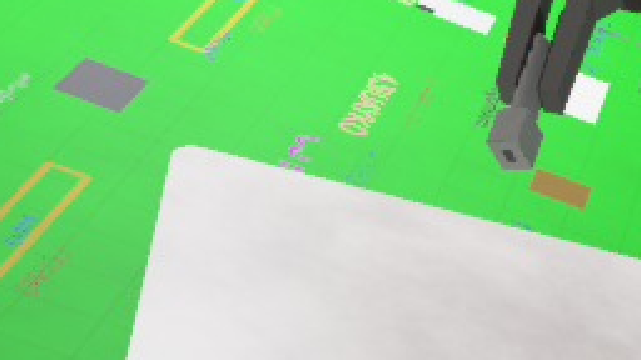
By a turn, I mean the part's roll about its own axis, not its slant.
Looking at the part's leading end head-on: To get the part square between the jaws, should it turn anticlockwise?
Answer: no
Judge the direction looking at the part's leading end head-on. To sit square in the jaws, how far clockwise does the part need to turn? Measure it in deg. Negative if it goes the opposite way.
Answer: 18
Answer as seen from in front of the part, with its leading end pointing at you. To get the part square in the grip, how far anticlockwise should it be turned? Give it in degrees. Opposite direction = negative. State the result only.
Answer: -18
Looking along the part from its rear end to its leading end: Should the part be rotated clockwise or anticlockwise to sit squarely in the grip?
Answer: anticlockwise
